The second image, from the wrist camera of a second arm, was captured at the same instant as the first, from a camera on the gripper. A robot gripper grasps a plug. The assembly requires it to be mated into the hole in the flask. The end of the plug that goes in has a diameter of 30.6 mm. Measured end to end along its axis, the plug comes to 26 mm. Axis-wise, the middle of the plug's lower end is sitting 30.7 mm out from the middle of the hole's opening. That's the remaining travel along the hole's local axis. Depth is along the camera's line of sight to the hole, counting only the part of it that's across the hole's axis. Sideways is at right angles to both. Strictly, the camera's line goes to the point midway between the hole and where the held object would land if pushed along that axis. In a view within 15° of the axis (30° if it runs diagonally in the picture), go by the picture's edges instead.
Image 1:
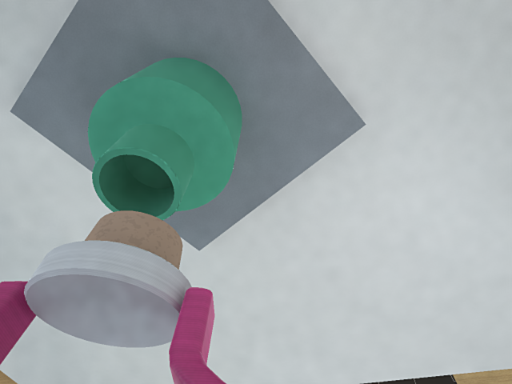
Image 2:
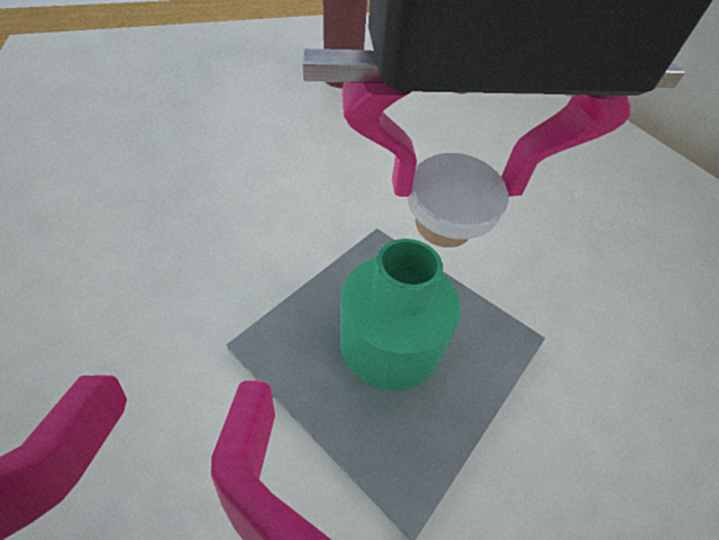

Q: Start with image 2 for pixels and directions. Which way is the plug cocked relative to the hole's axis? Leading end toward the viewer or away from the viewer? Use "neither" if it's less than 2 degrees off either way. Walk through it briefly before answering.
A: If it were straight, the plug would be seen about 49° from end-on
It's seen about 40° from end-on
Its rear end leans 49 - 40 = 9° toward the viewer, so its leading end points away from the viewer
Answer: Away
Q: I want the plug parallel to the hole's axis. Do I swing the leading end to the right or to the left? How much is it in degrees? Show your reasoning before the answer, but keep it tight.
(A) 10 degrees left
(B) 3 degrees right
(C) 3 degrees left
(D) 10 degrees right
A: Leading end at (444, 223)
20 mm back along its center line: (455, 196)
If it were straight, that would be at (454, 190)
The difference has a component of 2.6 px to the right
At about 2.28 px/mm, that's 2.6 / 2.28 = 1.1 mm
Its rear end leans asin(1.1 / 20) = 3° that way, so its leading end points to the left
Answer: B
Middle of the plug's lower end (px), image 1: (139, 240)
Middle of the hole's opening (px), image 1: (137, 188)
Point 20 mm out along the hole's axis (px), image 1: (116, 217)
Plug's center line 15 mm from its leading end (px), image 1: (123, 280)
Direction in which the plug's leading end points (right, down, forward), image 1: [0.04, -0.67, 0.74]
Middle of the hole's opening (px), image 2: (409, 262)
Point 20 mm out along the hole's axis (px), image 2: (415, 236)
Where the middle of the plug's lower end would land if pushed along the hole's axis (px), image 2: (431, 263)
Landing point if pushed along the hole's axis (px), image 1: (165, 192)
